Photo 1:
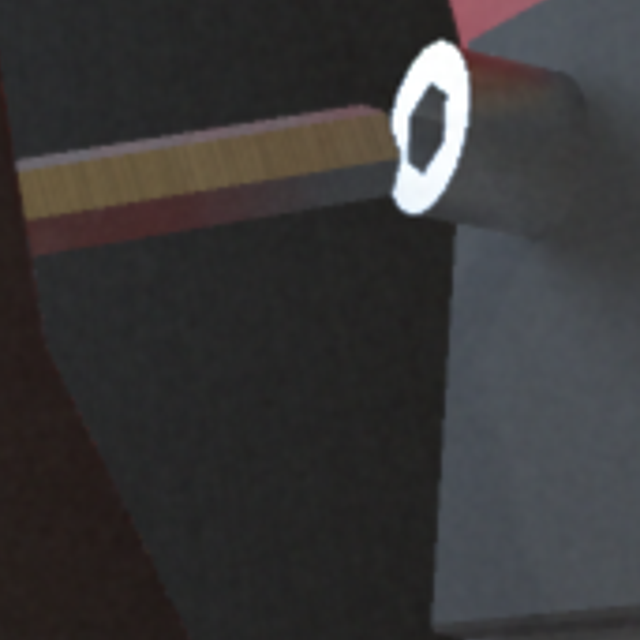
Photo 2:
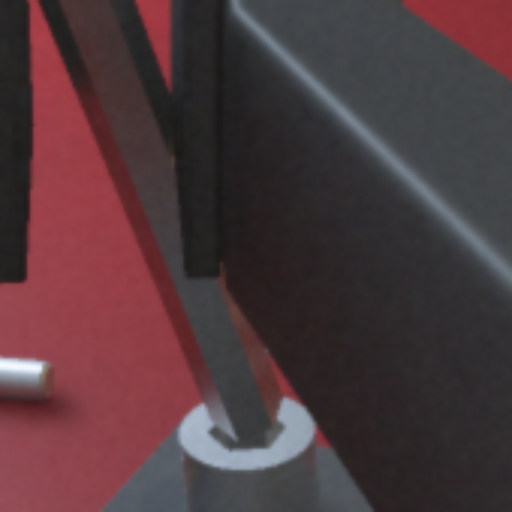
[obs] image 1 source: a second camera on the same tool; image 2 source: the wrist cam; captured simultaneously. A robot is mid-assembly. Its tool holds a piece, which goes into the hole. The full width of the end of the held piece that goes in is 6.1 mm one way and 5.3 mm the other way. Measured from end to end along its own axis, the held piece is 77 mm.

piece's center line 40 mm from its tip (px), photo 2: (107, 53)
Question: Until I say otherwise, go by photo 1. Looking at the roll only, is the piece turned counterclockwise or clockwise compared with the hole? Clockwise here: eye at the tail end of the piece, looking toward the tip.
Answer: counterclockwise
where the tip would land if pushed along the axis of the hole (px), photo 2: (251, 451)
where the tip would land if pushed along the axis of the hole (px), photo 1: (436, 161)
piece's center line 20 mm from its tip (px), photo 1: (92, 196)
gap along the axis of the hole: 0.4 cm
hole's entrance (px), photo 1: (426, 127)
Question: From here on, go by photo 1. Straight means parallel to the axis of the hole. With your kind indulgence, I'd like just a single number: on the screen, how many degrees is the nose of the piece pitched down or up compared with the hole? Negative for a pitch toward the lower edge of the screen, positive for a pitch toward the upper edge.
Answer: +21°
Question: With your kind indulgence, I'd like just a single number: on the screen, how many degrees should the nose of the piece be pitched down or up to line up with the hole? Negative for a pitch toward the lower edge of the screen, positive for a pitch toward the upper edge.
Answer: -21°
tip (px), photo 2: (248, 412)
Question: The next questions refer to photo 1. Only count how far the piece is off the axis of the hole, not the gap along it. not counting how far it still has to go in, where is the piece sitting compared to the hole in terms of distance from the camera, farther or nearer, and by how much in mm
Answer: nearer, 3 mm
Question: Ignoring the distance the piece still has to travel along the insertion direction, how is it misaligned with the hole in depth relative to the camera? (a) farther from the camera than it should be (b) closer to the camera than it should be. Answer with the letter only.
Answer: b
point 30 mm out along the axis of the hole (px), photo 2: (221, 99)
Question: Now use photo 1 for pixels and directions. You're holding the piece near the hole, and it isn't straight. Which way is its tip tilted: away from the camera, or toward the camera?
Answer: away
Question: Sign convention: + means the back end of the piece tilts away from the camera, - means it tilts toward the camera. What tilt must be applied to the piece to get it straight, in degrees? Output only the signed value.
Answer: +6
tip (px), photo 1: (382, 148)
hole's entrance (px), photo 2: (246, 429)
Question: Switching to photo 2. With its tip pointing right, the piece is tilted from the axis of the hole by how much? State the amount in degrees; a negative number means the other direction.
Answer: +11
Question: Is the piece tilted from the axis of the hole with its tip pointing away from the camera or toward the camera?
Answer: away
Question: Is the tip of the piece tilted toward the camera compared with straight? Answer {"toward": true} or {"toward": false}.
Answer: {"toward": false}
